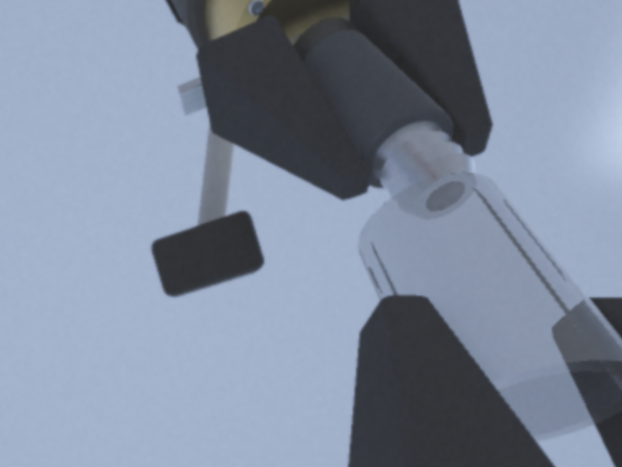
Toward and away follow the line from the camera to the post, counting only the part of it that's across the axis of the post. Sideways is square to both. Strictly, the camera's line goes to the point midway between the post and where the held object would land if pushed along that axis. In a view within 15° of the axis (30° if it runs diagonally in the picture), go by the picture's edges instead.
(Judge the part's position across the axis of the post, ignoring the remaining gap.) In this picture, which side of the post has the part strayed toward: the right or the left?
It has strayed toward the left.
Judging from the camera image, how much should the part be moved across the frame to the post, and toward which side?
5.9 mm toward the right
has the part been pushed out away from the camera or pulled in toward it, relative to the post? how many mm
pulled in toward the camera, 32.6 mm
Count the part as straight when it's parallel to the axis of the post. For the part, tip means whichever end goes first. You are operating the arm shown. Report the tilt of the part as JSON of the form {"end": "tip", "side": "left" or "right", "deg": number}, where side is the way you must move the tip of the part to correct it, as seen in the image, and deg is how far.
{"end": "tip", "side": "left", "deg": 5}
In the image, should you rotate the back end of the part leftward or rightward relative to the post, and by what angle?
Rightward, 5°
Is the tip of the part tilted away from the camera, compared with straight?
Yes
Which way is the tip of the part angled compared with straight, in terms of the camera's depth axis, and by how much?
Away from the camera, 6°
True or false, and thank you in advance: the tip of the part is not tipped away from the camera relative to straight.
False
